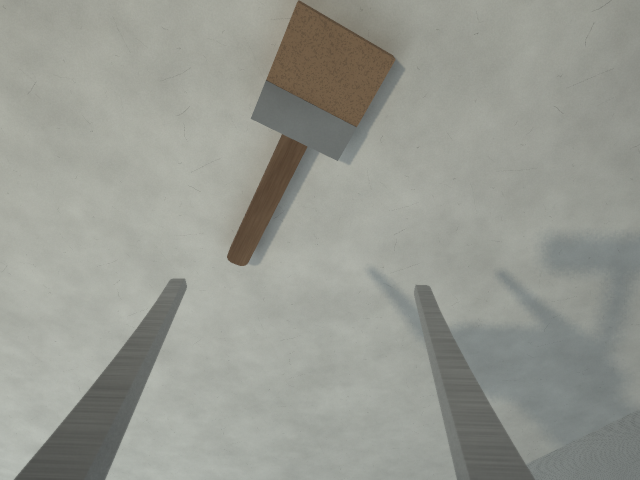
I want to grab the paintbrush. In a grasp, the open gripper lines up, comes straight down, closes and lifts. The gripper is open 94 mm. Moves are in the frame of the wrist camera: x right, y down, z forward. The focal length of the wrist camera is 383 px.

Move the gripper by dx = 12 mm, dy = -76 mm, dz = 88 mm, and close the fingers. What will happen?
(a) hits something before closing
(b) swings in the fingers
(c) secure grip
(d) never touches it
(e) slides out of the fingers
d
